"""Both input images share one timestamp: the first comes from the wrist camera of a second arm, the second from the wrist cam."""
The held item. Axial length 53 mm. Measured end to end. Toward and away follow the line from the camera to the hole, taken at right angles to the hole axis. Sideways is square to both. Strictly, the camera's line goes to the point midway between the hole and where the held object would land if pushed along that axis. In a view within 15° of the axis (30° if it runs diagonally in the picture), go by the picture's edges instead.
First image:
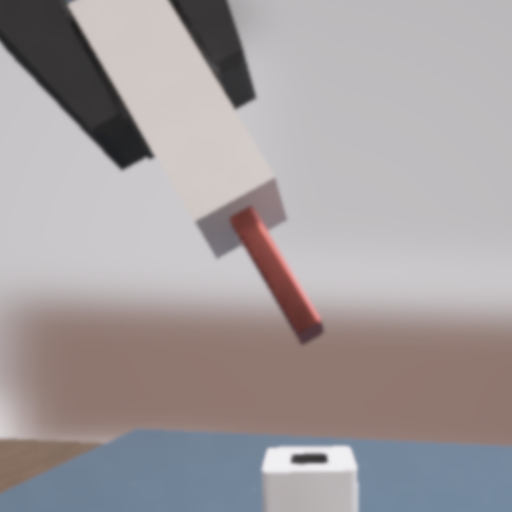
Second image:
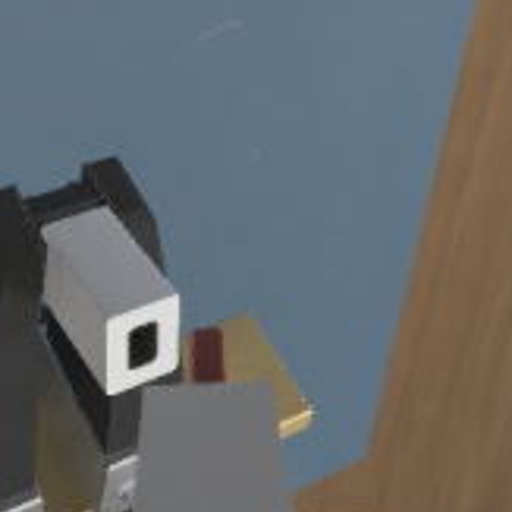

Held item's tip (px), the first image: (311, 333)
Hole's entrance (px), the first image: (309, 458)
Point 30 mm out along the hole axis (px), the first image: (305, 166)
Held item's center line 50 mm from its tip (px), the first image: (132, 32)
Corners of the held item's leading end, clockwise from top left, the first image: (296, 334), (322, 319), (325, 333), (301, 346)
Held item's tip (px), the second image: (206, 353)
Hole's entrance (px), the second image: (142, 345)
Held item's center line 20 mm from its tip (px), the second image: (210, 471)
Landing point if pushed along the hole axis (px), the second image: (148, 278)
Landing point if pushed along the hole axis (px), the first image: (313, 441)

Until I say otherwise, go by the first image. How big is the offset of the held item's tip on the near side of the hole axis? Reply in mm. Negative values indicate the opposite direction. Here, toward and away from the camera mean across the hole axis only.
-9.5

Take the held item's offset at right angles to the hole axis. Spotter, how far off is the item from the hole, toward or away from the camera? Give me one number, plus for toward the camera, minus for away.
-9.5 mm

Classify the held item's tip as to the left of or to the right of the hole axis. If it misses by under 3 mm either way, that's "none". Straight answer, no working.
none

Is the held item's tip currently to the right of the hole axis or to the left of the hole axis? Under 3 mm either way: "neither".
neither

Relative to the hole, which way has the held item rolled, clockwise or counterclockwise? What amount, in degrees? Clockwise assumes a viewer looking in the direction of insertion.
Clockwise, 0.9°

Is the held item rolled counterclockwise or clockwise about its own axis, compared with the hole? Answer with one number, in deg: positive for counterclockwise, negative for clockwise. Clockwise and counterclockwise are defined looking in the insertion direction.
-0.9

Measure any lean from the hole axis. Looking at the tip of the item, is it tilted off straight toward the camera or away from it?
Toward

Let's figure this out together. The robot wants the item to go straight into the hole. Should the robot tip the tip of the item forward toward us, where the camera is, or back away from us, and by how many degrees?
Back away from us, 19.2 degrees.

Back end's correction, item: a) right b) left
a

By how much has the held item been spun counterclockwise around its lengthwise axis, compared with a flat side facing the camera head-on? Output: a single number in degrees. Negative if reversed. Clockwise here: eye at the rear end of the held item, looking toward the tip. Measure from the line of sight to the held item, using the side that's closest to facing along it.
3.3
